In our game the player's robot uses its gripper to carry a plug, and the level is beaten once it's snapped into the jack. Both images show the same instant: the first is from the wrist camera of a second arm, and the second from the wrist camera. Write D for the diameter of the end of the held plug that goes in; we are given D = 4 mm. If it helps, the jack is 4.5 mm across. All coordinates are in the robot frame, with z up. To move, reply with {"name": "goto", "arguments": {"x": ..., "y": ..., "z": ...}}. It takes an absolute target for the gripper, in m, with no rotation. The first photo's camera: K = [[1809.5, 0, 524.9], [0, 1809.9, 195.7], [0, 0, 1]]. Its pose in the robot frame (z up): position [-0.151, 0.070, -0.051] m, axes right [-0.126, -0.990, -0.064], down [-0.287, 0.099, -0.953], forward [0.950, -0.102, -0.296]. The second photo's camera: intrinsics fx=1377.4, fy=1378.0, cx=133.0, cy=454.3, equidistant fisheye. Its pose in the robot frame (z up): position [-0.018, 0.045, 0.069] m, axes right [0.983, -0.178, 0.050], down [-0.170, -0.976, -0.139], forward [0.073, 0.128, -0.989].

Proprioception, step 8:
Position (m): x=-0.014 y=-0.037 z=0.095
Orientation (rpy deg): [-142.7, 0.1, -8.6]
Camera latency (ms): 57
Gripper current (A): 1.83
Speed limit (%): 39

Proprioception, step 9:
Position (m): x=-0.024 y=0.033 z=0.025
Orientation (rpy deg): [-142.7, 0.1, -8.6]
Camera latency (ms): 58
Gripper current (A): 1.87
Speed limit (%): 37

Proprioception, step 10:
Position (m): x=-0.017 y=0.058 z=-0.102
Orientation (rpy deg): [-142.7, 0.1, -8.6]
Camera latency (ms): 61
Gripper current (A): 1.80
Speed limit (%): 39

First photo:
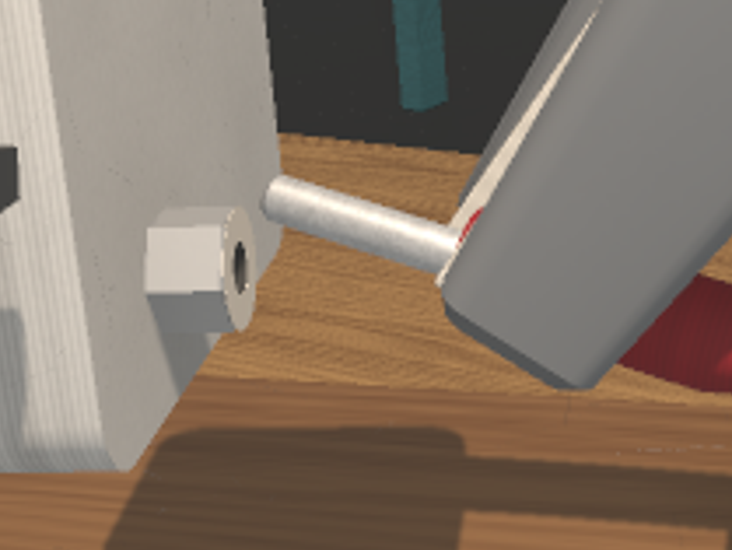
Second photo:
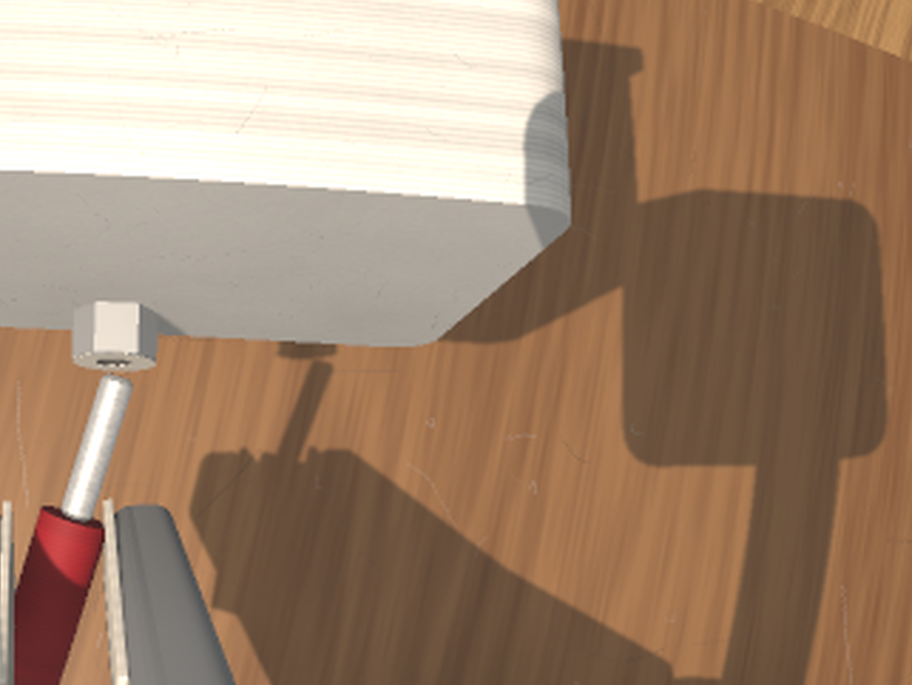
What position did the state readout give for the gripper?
x=-0.017 y=0.058 z=-0.102
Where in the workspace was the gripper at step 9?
x=-0.024 y=0.033 z=0.025
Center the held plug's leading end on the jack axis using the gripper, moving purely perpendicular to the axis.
{"name": "goto", "arguments": {"x": -0.018, "y": 0.058, "z": -0.108}}
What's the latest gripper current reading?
1.80 A
